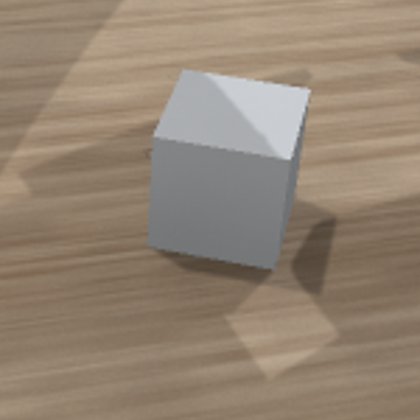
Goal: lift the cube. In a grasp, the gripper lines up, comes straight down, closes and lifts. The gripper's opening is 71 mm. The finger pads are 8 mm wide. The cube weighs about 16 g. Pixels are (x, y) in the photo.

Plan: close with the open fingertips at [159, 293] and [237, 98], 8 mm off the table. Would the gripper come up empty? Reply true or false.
false
